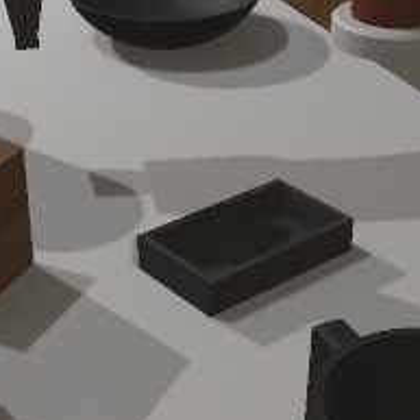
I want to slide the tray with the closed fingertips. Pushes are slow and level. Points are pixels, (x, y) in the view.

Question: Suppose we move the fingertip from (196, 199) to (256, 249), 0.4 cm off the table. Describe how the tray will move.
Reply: It slides, and turns clockwise by about 20° (seen from above).
